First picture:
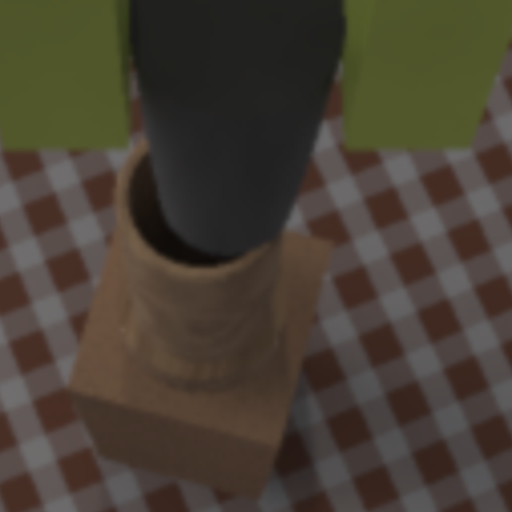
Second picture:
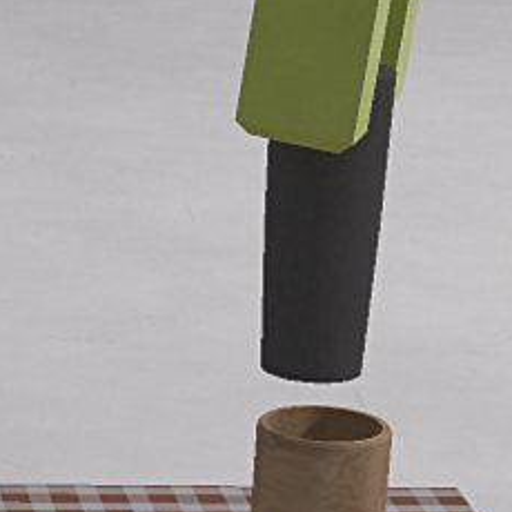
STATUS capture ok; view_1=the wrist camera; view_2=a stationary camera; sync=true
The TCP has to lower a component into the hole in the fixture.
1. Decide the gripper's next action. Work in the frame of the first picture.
Move the component 2.4 mm to the left and 1.8 mm away from the viewer. Then guide it straight in.
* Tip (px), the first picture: (227, 190)
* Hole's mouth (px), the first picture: (202, 196)
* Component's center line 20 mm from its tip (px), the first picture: (232, 108)
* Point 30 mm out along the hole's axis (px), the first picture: (202, 75)
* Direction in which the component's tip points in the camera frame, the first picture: [0.00, 0.25, 0.97]
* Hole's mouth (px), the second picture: (324, 424)
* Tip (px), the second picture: (311, 368)
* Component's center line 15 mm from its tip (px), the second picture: (320, 249)
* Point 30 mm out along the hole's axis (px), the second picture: (343, 186)
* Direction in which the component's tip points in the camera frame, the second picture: [-0.05, 0.95, 0.32]
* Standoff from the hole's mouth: 7.5 mm
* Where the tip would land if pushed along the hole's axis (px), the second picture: (306, 427)
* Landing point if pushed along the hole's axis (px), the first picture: (226, 214)
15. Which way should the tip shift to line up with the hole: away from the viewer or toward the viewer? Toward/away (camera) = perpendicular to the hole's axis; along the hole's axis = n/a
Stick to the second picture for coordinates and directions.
Away
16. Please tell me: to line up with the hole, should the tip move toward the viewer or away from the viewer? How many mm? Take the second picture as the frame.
Away, 2.0 mm
